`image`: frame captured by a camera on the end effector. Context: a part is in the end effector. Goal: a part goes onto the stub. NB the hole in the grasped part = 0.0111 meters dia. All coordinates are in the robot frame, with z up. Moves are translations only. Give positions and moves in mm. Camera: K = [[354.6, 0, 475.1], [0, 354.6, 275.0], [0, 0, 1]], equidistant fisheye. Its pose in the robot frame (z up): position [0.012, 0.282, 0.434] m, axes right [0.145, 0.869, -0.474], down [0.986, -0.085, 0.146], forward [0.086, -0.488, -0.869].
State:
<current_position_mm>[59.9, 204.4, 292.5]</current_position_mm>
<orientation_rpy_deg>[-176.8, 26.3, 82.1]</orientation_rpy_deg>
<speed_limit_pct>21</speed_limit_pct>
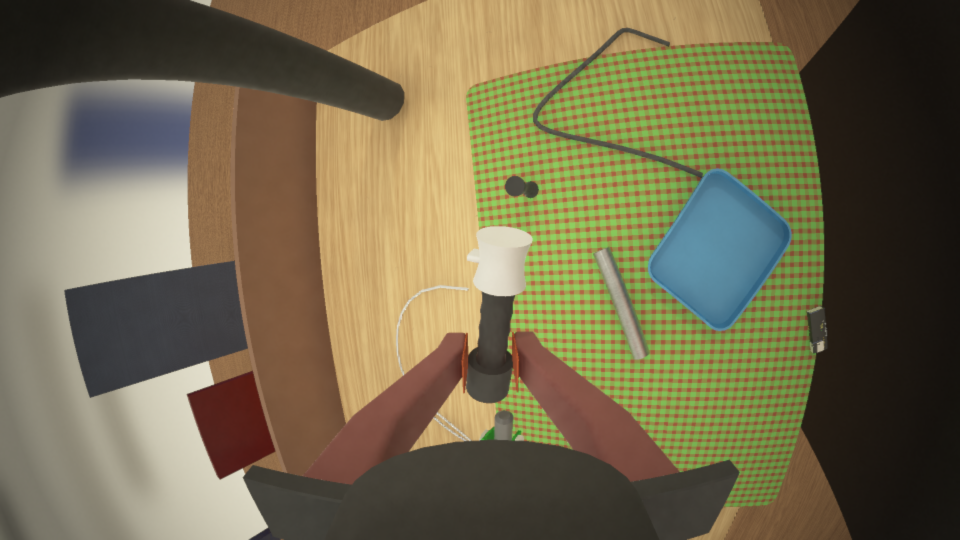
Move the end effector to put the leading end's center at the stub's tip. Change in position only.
[20.9, 1.9, -10.0]
